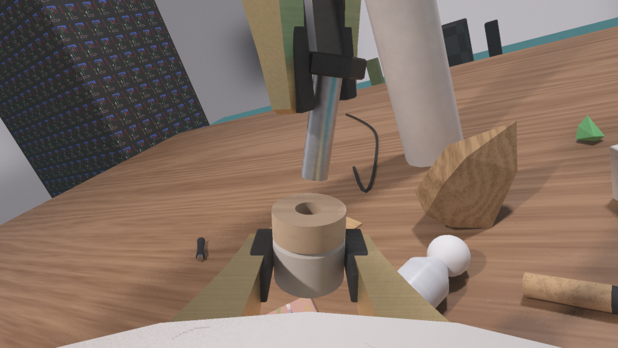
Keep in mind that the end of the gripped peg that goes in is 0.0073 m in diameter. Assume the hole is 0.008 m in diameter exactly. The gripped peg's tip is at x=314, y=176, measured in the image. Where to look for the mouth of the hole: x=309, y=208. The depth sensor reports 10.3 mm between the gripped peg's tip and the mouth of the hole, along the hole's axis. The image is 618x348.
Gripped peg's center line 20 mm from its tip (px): x=324, y=102
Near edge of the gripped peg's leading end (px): x=314, y=180
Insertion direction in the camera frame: [0.00, 0.93, 0.36]
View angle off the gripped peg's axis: 73°
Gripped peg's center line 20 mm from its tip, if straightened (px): x=314, y=102
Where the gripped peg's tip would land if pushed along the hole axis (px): x=314, y=210
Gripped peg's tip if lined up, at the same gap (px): x=309, y=174

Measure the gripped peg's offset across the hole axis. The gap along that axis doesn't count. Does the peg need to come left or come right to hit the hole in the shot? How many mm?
Left, 1.4 mm

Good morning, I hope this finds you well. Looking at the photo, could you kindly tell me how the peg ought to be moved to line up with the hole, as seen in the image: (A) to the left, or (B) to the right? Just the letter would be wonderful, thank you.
A

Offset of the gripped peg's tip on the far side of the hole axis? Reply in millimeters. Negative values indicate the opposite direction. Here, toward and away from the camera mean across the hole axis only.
-1.6

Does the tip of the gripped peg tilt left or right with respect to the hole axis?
Left

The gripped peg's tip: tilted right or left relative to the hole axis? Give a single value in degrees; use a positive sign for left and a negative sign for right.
7

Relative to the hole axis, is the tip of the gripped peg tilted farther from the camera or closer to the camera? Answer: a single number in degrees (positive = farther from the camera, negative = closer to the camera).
-4
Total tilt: 8°
